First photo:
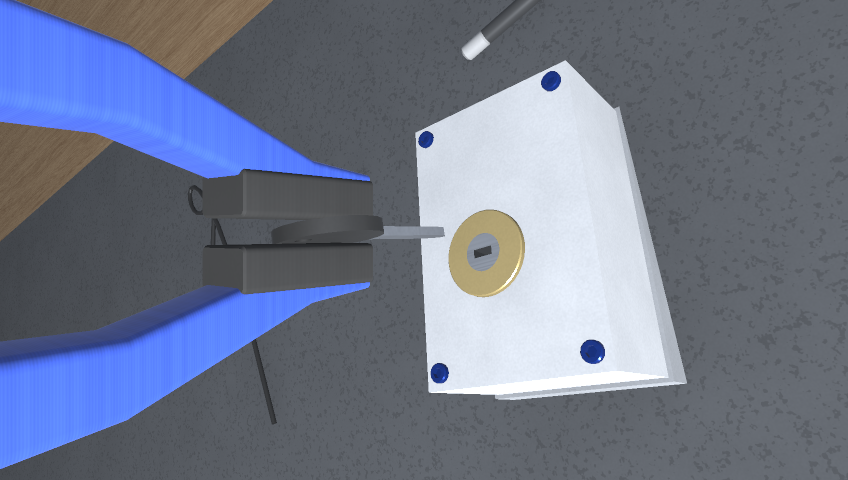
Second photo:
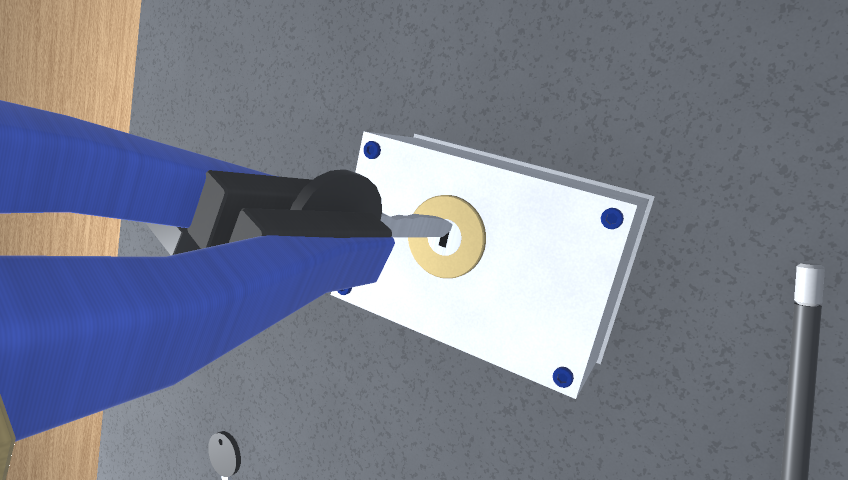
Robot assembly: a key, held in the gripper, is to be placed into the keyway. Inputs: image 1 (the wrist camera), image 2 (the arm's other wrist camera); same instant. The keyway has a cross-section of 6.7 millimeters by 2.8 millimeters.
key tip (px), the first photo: (441, 232)
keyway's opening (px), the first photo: (482, 251)
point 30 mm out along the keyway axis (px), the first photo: (421, 229)
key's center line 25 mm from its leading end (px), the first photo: (386, 232)
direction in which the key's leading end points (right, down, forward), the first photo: [0.63, 0.00, 0.78]
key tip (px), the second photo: (448, 225)
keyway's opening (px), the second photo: (444, 237)
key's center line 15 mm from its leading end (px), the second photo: (417, 225)
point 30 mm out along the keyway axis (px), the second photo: (400, 248)
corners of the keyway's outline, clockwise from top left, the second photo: (442, 226), (450, 228), (445, 247), (438, 245)
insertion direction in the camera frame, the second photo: [0.44, -0.10, 0.89]
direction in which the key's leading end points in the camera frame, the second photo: [0.63, 0.00, 0.78]
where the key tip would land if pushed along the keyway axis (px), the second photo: (463, 222)
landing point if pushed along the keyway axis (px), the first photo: (464, 241)
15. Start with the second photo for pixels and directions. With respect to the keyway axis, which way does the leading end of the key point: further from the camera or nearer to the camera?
nearer
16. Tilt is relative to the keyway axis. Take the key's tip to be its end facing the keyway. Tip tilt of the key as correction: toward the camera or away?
As correction, the tip should be tilted 11° away from the camera.
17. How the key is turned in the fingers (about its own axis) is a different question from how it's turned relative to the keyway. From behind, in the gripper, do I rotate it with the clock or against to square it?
with
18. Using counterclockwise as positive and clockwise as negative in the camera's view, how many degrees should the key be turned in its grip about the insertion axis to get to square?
-11°
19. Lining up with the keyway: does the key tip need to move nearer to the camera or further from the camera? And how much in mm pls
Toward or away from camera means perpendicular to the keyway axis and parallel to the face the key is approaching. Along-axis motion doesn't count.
8.0 mm further
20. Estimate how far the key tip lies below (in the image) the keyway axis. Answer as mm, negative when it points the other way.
-3.2
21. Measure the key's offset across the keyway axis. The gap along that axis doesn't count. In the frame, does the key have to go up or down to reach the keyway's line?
It has to go down in the frame.
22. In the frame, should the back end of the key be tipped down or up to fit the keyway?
down
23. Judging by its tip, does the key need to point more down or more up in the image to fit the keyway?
up
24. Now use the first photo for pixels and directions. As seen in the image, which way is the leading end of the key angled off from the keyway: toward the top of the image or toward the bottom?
top
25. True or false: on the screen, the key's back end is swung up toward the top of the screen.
False
